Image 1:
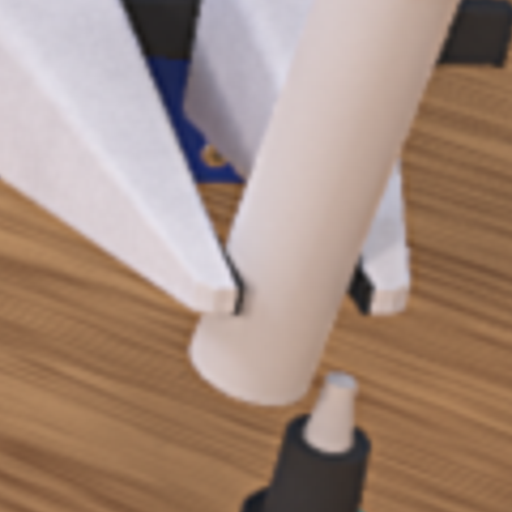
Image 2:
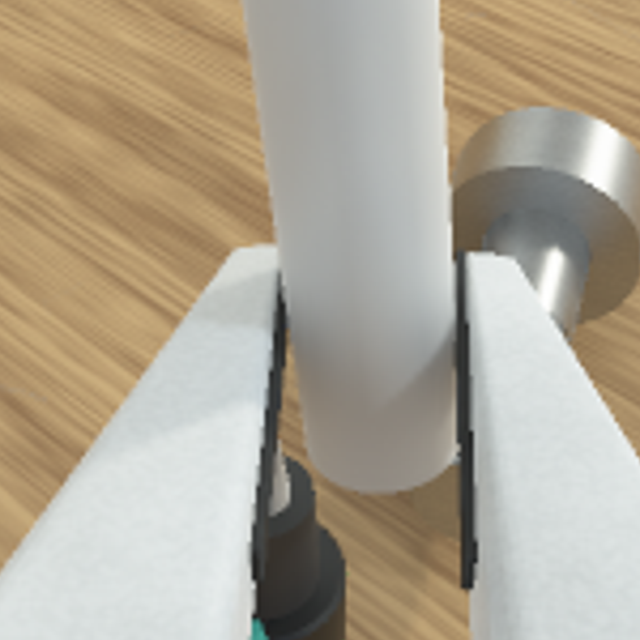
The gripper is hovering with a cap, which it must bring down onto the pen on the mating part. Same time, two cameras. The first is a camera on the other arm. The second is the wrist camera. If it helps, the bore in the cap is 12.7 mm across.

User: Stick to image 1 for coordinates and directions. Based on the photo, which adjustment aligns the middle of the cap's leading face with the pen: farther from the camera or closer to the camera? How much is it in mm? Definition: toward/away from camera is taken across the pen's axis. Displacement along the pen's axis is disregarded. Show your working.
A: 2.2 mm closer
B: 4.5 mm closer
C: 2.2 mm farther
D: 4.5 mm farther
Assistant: Image 1: lower end at (248,368), pen at (341,380)
Image 2: lower end at (384,436), pen at (258,436)
Let g be the gap along the axis, d the offset away from image 1's camera, and s the offset to the right in image 1
s ≈ -11.1 mm
In image 1 it looks -1.2 mm out along the axis: 0.86 g + 0.52 d + 0.01 s = -1.2
In image 2 it looks -0.6 mm out along the axis: 0.65 g - 0.65 d + 0.4 s = -0.6
Solving: g = 1.4 mm, d = -4.5 mm
Answer: D

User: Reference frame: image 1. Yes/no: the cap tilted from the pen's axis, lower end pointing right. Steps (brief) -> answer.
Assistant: Lower end at (248,368)
30 mm back along its center line: (324,162)
If it were straight, that would be at (293,151)
The difference has a component of 33.2 px right
At about 8.81 px/mm, that's 33.2 / 8.81 = 3.8 mm
Its upper end leans asin(3.8 / 30) = 7° that way, so its lower end points left
Answer: no

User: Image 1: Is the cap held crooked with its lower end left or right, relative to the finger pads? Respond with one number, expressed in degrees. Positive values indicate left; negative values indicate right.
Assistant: +6

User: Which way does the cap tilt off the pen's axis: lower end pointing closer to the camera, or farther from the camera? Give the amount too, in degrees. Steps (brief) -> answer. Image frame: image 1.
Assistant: Lower end at (248,368)
30 mm back along its center line: (324,162)
If it were straight, that would be at (293,151)
The difference has a component of 2.8 px closer to the camera
At about 3.77 px/mm, that's 2.8 / 3.77 = 0.7 mm
Its upper end leans asin(0.7 / 30) = 1° that way, so its lower end points farther from the camera
Answer: farther, 1°
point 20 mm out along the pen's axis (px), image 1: (373,240)
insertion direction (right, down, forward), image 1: [-0.10, 0.89, 0.44]
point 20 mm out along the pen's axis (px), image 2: (252,285)
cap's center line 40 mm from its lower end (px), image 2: (347,72)
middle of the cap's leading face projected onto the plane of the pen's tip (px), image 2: (383,446)
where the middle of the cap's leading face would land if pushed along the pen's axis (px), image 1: (246,378)
